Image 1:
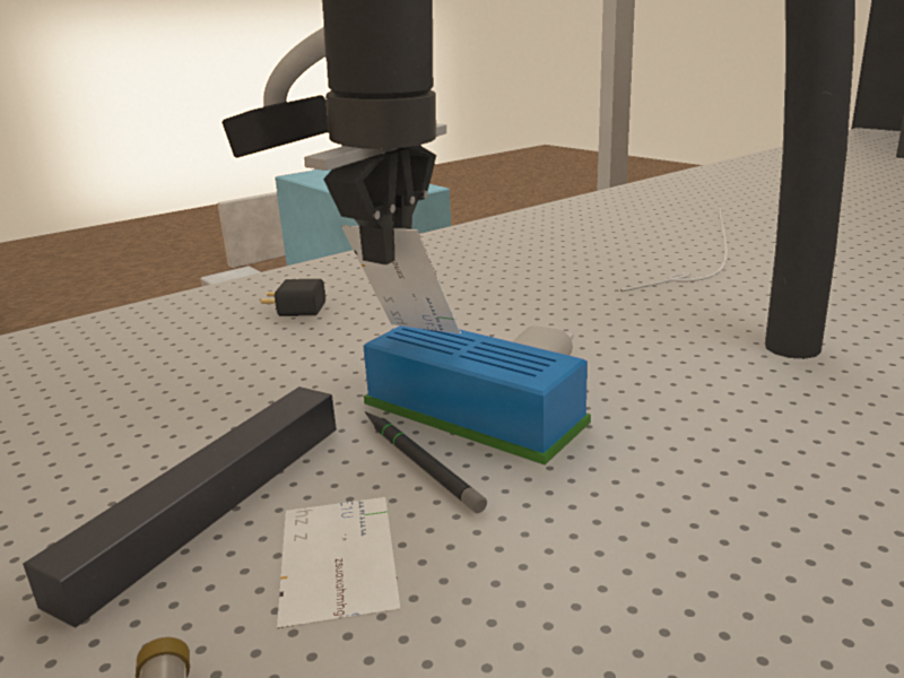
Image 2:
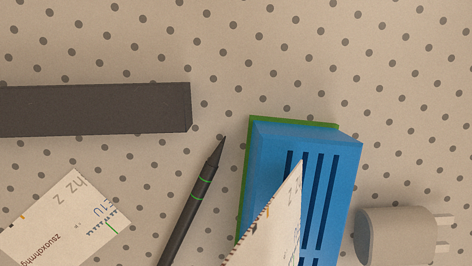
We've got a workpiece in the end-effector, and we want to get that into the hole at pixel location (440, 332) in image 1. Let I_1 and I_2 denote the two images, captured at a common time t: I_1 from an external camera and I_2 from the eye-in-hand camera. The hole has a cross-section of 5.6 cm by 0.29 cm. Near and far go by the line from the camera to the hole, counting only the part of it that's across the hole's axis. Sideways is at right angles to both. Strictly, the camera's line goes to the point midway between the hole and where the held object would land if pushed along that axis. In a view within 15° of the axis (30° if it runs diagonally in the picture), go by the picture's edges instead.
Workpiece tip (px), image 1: (425, 328)
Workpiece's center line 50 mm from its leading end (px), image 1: (399, 273)
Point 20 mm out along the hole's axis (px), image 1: (439, 305)
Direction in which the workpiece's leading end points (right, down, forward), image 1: [0.29, 0.68, 0.68]
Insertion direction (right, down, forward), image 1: [0.04, 0.92, 0.39]
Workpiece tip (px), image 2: (299, 211)
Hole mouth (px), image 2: (326, 204)
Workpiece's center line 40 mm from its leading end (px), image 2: (277, 259)
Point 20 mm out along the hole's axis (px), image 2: (342, 225)
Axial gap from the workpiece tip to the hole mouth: 9 mm
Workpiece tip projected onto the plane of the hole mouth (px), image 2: (295, 202)
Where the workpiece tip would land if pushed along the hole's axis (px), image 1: (426, 341)
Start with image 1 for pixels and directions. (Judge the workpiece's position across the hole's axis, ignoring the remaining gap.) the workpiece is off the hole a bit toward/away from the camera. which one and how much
toward, 13 mm
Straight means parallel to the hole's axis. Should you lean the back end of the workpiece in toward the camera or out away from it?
away
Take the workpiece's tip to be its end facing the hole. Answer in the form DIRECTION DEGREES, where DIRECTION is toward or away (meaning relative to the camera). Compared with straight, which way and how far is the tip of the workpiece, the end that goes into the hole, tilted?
away 21
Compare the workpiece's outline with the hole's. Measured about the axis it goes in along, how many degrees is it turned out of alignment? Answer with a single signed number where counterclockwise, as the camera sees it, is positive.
+7 degrees
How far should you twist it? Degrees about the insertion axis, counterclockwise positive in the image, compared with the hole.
-7
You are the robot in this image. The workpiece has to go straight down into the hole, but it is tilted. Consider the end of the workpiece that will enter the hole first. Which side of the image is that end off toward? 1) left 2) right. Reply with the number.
2
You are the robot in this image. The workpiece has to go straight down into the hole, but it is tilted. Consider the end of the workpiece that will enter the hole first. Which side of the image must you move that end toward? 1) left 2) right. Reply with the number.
1
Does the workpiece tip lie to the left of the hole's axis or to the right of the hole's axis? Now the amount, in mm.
Left, 10 mm
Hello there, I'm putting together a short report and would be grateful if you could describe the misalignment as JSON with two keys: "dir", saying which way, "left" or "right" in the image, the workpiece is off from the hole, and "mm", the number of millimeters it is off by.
{"dir": "left", "mm": 10}
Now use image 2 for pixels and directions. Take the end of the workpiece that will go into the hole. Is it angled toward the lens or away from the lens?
Away from the lens
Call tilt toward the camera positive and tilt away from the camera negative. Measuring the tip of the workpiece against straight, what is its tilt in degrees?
-16°
